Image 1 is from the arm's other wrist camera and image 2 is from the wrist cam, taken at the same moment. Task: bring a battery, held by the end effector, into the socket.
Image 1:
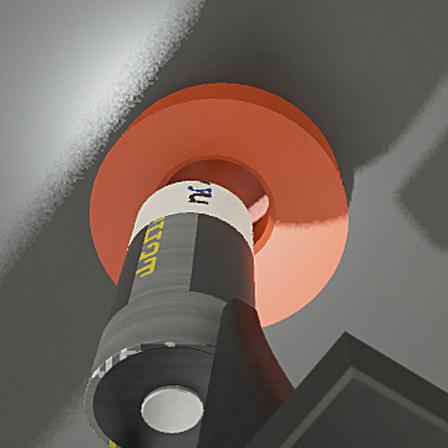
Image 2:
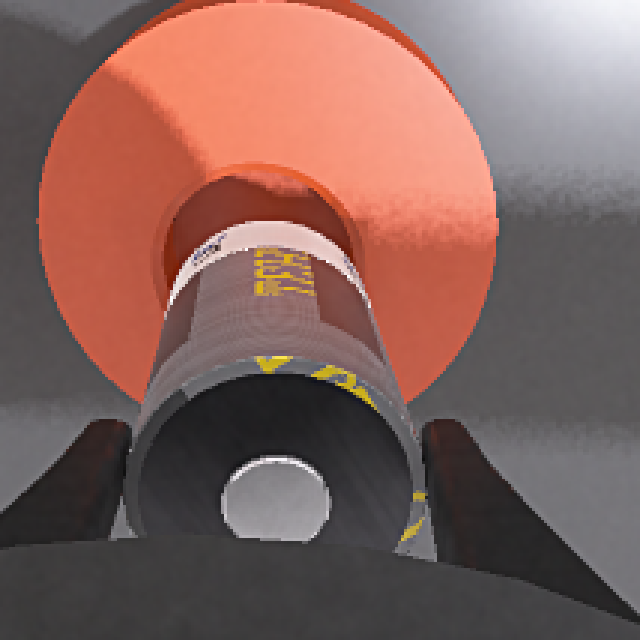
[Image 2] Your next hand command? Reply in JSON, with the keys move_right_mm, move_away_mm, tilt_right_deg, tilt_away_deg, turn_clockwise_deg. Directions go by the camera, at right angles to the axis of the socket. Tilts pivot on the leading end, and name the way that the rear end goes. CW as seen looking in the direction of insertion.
{"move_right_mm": -2.8, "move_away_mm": -3.2, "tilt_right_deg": -2, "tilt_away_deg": 7, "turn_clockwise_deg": 0}
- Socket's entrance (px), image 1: (214, 213)
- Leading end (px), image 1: (194, 231)
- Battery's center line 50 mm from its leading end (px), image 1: (178, 363)
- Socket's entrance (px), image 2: (258, 271)
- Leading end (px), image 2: (269, 319)
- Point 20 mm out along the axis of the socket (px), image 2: (251, 320)
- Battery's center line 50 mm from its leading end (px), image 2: (274, 455)
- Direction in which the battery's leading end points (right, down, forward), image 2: [-0.06, -0.45, 0.89]
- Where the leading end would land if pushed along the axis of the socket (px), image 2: (272, 290)
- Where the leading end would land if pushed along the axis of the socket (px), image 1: (200, 213)

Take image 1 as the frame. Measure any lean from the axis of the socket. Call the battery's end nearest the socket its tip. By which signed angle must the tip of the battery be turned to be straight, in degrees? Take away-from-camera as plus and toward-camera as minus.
+5.3°
